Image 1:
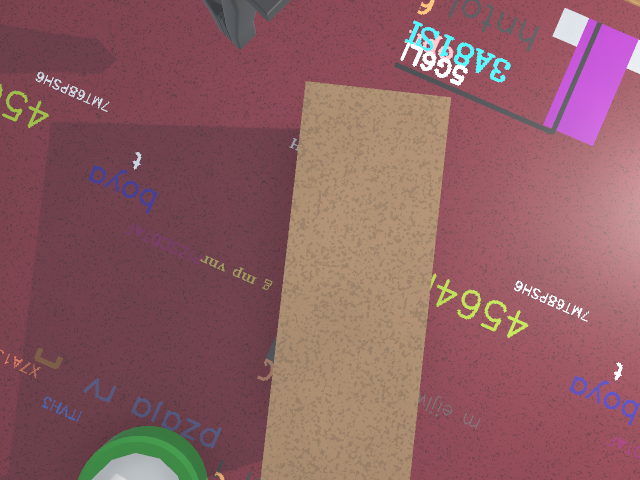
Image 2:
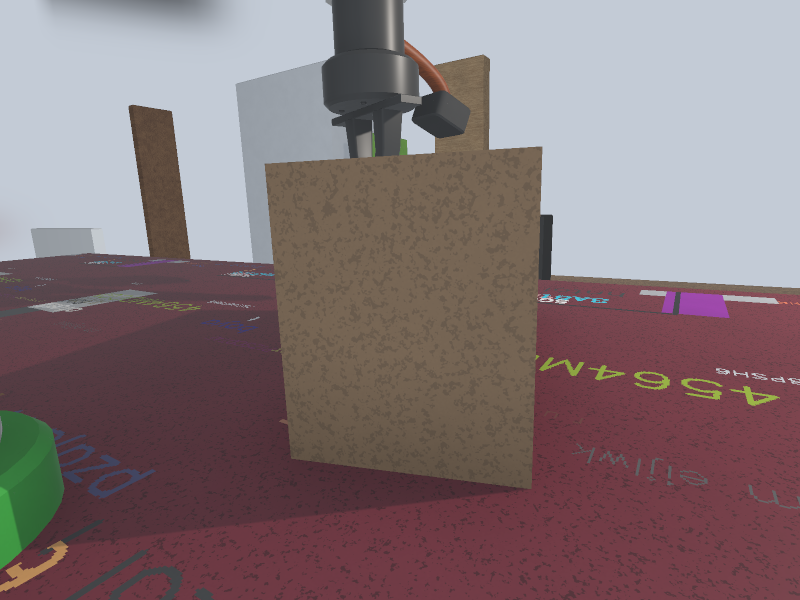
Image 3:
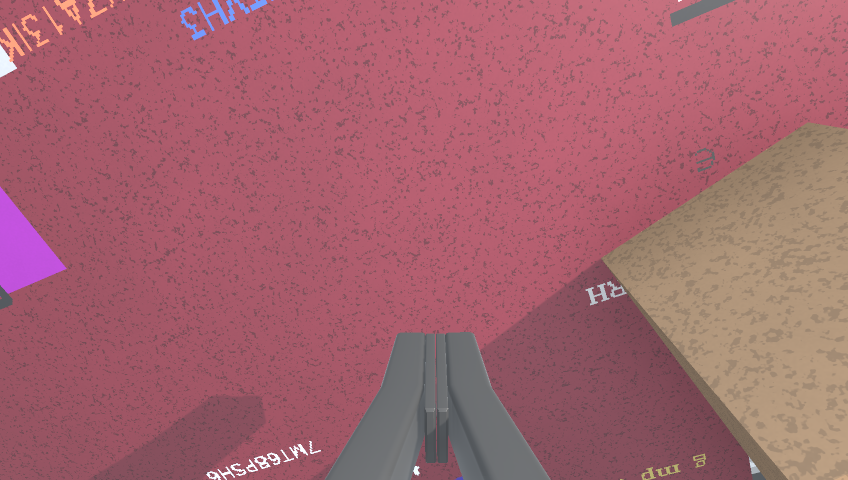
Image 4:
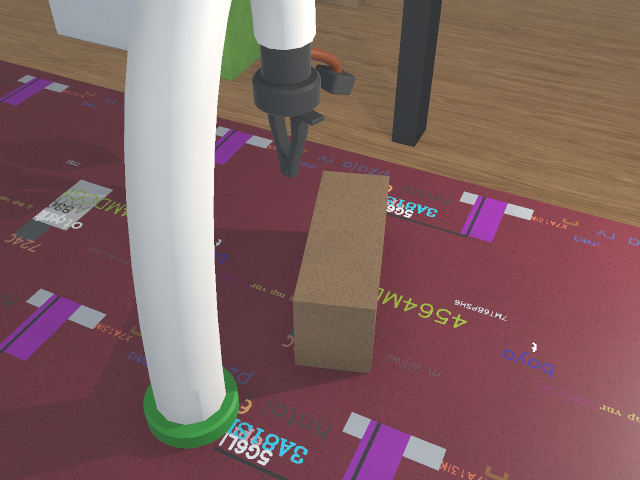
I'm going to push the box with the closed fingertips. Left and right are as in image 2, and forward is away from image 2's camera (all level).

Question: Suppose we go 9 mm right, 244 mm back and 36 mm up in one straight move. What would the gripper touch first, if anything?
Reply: The box
